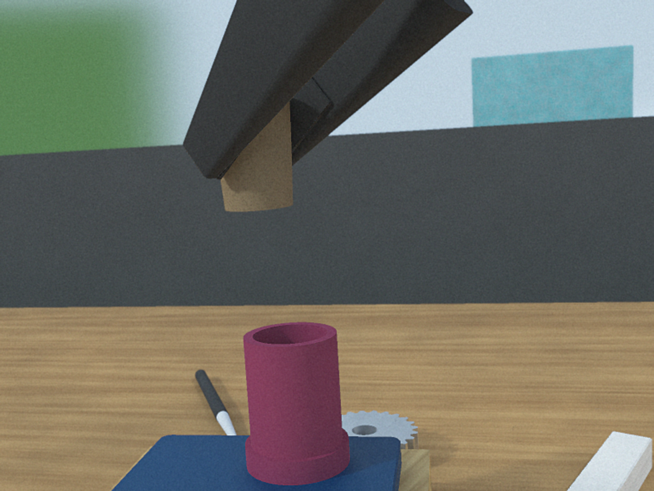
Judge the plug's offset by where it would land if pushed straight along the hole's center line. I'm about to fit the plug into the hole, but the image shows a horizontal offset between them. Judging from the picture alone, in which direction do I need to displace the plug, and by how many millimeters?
Right, 7.3 mm.
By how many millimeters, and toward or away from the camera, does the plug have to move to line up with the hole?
7.4 mm toward the camera.
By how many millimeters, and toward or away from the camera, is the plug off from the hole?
7.4 mm away from the camera.
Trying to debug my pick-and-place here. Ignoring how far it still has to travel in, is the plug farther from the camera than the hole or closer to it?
Farther
